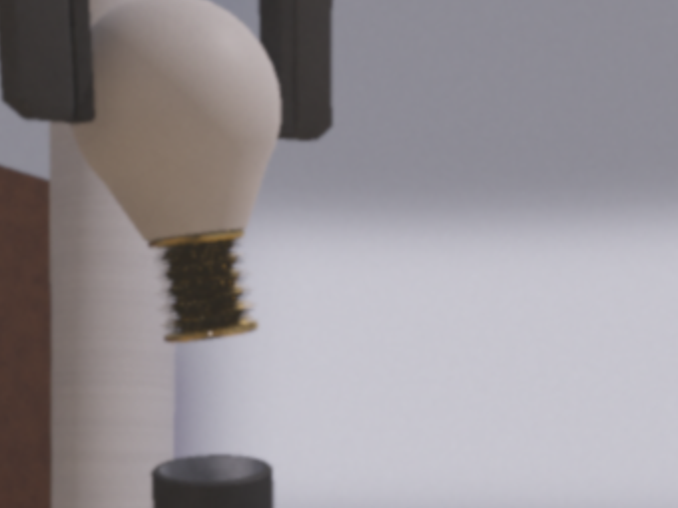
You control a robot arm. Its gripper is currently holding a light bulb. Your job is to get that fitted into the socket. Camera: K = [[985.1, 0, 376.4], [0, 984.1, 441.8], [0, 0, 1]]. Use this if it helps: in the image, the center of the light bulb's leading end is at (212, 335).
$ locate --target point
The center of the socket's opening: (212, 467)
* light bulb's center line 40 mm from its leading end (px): (164, 35)

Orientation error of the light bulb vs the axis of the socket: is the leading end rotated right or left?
right

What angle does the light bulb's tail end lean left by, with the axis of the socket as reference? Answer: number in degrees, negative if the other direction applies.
7

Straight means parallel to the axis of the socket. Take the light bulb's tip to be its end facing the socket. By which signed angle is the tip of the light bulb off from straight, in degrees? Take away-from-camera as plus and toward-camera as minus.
-2°

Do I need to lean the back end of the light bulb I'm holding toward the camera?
Yes.
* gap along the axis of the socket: 18.4 mm
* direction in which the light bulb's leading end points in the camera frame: [0.13, 0.97, 0.20]

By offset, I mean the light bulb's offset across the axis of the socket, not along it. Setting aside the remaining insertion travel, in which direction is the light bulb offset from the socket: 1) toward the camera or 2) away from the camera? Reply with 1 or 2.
2

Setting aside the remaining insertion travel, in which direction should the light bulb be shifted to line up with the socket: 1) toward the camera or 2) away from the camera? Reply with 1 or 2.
1
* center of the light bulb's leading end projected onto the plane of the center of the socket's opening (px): (215, 463)
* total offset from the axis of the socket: 2.7 mm
